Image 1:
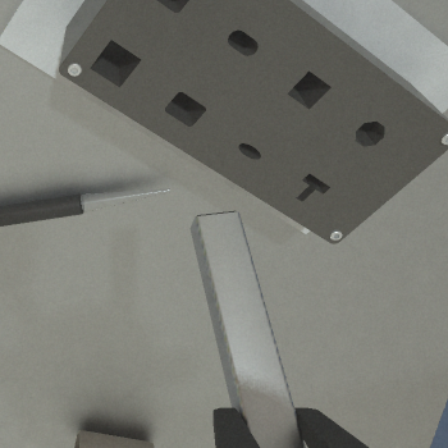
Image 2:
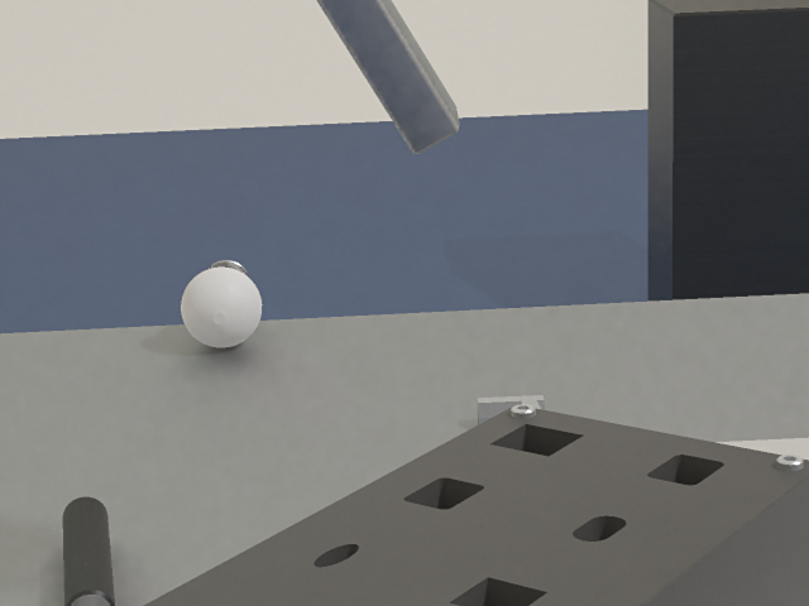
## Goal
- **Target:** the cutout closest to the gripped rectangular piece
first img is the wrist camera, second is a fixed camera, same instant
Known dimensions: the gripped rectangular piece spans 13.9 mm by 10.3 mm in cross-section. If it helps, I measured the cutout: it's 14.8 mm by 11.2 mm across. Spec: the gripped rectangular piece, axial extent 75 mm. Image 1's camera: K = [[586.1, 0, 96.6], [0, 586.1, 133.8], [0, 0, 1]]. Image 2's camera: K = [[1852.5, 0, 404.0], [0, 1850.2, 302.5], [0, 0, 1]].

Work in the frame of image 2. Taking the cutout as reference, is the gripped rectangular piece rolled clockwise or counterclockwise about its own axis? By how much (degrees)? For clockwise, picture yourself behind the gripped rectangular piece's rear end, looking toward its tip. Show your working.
Across its tip, its midline runs from [416, 143] to [456, 120]
Matched to the cutout, that would run from [419, 137] to [453, 127]
So it's rolled about 35° counterclockwise
Answer: 35° counterclockwise
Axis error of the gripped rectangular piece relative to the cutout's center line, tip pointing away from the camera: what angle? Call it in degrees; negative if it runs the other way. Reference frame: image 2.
10
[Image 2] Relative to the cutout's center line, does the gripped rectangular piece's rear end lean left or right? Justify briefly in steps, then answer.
Tip at [436, 132]
20 mm back along its center line: [382, 45]
If it were straight, that would be at [433, 26]
The difference has a component of 51.2 px left
At about 5.37 px/mm, that's 51.2 / 5.37 = 9.5 mm
Its rear end leans asin(9.5 / 20) = 28° that way, so its tip points right
Answer: Left
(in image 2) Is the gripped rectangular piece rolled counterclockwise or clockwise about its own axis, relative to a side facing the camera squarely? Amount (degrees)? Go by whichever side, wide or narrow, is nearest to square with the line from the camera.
8° clockwise
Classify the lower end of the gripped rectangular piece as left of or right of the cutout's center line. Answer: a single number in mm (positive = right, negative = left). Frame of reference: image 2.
0.8
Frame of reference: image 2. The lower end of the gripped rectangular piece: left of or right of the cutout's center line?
Right
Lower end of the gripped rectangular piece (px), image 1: [213, 218]
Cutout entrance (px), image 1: [185, 109]
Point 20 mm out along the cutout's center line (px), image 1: [191, 133]
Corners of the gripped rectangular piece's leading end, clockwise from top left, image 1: [196, 215], [236, 210], [230, 222], [191, 226]
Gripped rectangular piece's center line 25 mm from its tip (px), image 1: [234, 299]
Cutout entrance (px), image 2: [444, 493]
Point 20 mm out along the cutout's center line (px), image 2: [441, 399]
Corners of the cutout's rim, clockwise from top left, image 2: [400, 500], [441, 476], [487, 486], [446, 510]
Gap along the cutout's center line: 73.5 mm
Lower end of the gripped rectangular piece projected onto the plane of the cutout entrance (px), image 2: [448, 493]
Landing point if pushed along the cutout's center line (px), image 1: [185, 107]
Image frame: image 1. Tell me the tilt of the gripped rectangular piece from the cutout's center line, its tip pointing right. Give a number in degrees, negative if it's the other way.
0
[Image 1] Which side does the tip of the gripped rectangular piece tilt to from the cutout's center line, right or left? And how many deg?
0°
